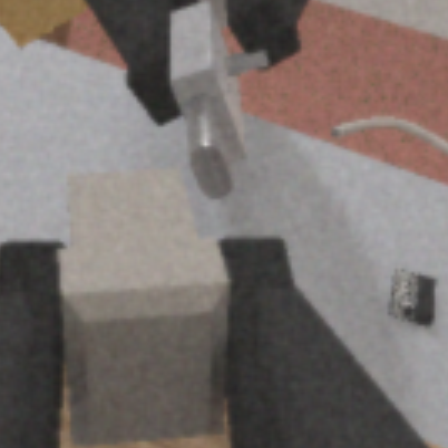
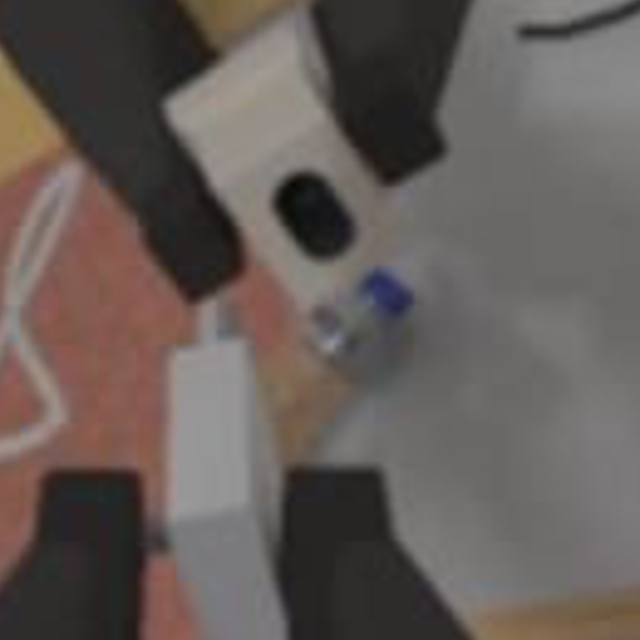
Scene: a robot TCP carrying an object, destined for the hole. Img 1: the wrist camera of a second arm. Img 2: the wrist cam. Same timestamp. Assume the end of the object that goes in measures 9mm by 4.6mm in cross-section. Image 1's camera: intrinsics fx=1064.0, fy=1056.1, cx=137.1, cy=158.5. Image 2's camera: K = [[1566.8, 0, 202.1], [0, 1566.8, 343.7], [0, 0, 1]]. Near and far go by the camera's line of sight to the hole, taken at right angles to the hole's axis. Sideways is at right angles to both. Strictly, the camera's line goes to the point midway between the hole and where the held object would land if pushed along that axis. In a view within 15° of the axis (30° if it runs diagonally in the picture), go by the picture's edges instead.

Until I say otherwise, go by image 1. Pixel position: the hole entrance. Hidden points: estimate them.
(125, 230)
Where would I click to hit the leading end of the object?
(211, 172)
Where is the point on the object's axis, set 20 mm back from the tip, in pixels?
(207, 99)
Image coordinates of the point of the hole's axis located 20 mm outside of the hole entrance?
(112, 147)
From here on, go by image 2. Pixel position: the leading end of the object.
(226, 337)
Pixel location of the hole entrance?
(314, 217)
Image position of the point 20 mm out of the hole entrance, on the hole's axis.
(356, 304)
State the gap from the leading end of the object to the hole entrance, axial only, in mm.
11.8
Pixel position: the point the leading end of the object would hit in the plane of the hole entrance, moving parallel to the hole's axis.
(210, 284)
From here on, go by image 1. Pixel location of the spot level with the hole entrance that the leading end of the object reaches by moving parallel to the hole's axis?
(226, 223)
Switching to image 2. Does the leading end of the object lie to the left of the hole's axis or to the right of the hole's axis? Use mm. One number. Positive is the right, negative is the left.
-12.0
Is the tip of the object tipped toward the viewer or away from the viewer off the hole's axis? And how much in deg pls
1° toward
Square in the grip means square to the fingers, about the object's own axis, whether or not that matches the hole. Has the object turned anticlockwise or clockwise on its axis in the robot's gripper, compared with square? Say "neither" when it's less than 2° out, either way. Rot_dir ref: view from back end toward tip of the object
anticlockwise
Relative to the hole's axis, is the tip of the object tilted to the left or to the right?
right
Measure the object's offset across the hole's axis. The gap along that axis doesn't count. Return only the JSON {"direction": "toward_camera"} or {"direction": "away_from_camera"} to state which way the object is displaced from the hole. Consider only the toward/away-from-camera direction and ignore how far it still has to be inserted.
{"direction": "away_from_camera"}
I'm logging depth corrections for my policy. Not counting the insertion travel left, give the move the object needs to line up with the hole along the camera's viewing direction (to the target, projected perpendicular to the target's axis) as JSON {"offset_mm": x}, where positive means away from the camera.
{"offset_mm": -2.8}
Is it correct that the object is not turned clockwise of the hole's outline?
No
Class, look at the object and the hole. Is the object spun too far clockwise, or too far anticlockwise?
clockwise
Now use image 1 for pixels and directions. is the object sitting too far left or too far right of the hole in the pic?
too far right
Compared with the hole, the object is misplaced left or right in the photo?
Right
